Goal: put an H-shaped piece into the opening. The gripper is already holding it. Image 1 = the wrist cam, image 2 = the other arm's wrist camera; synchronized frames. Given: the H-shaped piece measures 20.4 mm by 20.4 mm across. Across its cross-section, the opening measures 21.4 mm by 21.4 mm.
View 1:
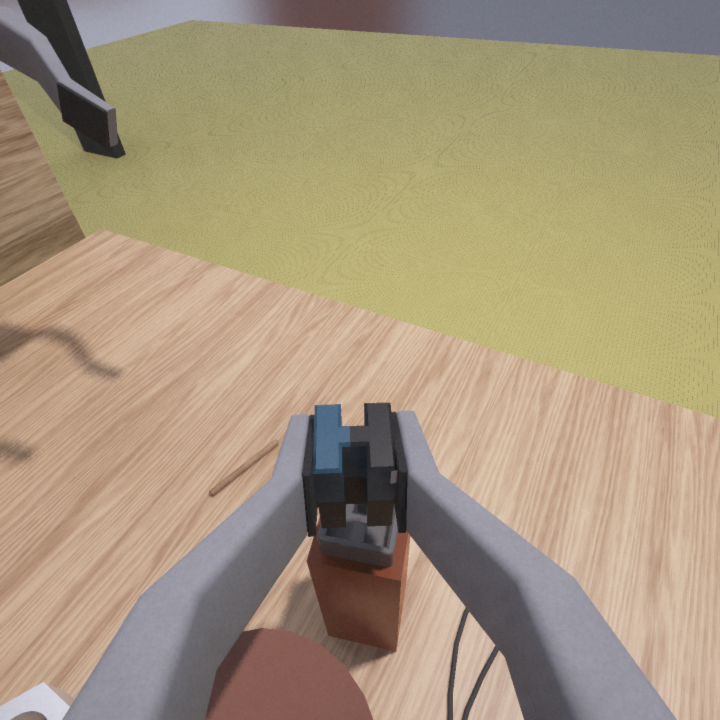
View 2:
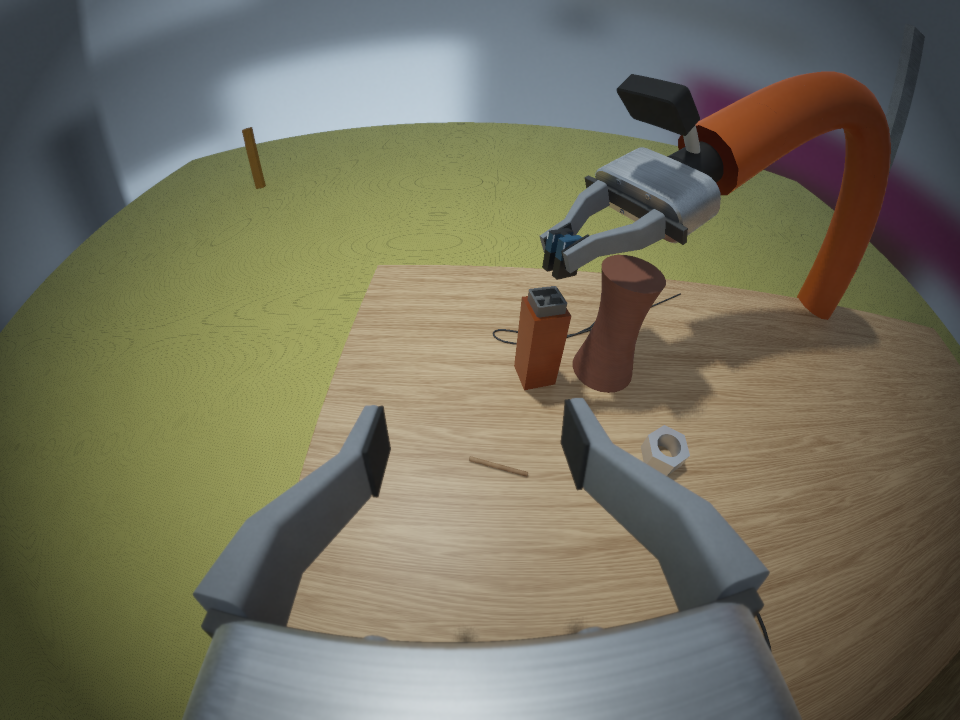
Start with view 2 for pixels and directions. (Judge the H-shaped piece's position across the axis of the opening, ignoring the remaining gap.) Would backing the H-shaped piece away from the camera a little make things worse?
Yes

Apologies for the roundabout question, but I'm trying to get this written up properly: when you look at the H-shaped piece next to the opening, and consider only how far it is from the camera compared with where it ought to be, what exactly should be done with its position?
Move it closer to the camera

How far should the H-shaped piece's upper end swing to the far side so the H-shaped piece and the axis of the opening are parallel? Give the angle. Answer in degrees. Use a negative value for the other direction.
-3.4

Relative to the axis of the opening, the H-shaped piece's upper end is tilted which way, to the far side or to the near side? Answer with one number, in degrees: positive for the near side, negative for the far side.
-3.4

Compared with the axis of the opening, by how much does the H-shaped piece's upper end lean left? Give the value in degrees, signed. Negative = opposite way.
-1.5

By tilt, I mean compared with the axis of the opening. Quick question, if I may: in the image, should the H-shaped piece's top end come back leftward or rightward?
It should come back 1.5° leftward.

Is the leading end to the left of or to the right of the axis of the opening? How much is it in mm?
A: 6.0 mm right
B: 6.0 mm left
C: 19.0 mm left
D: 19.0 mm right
A

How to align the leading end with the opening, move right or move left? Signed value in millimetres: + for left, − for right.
6.0

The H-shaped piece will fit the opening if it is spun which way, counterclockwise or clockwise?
clockwise

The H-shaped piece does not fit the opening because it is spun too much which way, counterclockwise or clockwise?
counterclockwise
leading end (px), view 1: (355, 495)
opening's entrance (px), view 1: (362, 511)
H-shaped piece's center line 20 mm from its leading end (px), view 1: (354, 463)
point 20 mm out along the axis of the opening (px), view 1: (359, 481)
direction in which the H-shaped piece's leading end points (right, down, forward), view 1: [0.01, 0.67, 0.75]
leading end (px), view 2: (559, 272)
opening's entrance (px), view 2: (547, 296)
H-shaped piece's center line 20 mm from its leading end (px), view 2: (563, 250)
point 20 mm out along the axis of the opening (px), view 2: (550, 276)
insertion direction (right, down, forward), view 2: [-0.01, 0.68, 0.73]
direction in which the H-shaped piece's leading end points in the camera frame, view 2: [-0.05, 0.72, 0.69]
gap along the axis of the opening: 23.3 mm
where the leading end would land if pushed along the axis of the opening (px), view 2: (555, 294)
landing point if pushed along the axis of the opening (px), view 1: (358, 529)
